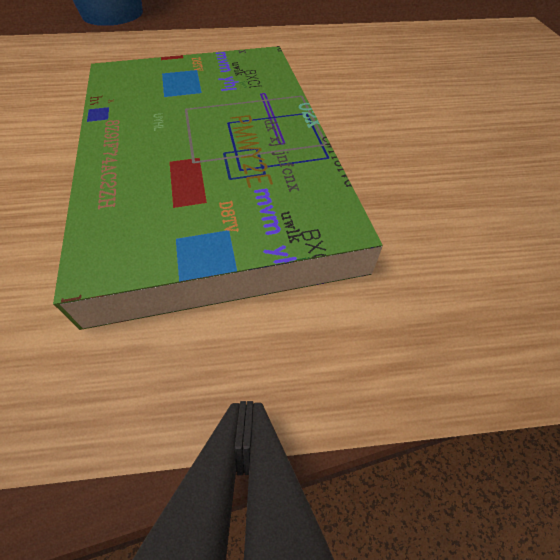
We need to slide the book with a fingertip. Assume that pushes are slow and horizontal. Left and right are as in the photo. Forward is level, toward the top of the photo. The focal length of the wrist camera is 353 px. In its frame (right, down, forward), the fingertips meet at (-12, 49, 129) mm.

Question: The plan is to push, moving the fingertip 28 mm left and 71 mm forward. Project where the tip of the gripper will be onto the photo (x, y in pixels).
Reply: (196, 259)

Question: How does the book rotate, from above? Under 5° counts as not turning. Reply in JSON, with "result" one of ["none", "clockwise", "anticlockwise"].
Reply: {"result": "none"}
